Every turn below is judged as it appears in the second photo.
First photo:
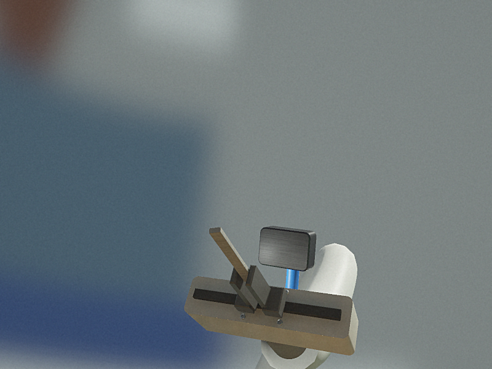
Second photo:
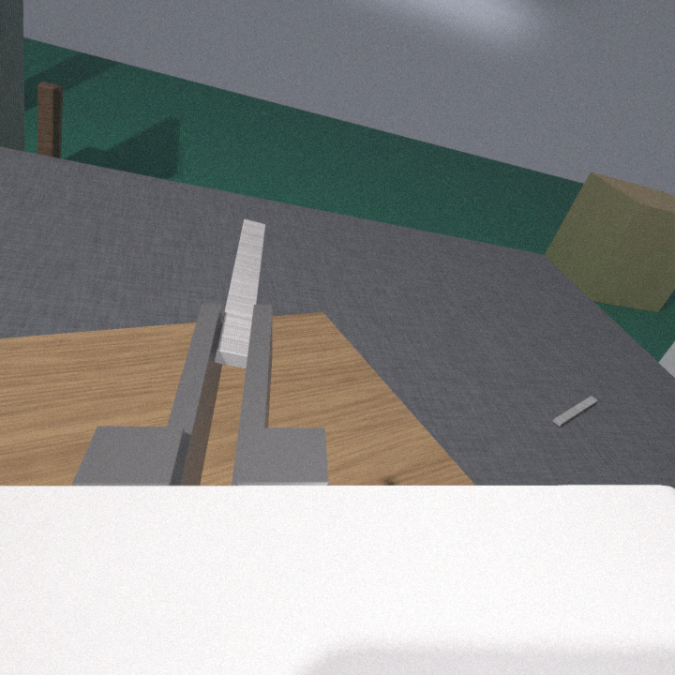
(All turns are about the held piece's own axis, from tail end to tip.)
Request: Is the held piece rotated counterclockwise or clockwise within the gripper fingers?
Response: clockwise
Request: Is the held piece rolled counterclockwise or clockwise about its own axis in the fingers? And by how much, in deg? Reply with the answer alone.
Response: 12.6° clockwise
